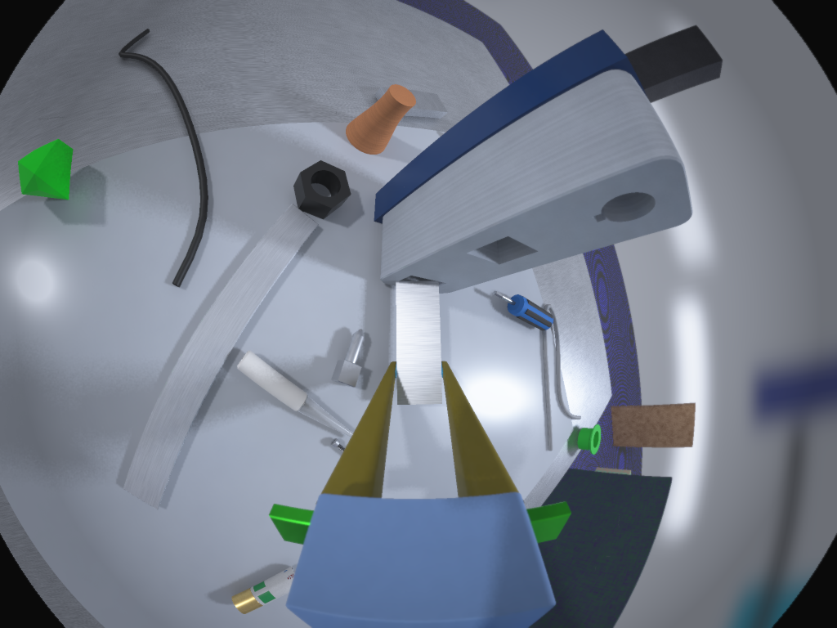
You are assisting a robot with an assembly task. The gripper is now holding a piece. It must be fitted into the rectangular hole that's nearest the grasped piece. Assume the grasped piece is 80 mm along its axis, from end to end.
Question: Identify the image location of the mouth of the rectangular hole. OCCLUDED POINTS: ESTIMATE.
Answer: (423, 282)
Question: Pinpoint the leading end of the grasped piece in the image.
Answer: (417, 283)
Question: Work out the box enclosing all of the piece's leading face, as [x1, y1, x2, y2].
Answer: [396, 280, 438, 286]
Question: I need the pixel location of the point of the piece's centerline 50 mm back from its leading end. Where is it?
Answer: (418, 357)
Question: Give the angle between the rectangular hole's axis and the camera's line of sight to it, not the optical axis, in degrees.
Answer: 73 deg
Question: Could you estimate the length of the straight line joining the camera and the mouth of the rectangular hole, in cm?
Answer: 19.9 cm
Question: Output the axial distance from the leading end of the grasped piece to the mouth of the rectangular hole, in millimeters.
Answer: 0.4 mm
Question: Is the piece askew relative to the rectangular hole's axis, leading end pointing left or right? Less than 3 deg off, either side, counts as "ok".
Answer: ok
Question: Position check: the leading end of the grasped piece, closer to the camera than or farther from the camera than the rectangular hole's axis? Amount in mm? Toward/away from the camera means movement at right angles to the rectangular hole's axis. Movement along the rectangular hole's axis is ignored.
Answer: Hard to tell from this view: probably between 3.0 mm closer and 7.0 mm farther. A closer look or another angle would help.
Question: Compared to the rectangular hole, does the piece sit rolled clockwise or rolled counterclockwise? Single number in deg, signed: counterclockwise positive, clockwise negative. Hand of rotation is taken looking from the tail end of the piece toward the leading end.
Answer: 37
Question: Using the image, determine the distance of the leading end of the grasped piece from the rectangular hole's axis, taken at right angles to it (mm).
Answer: 4.9 mm
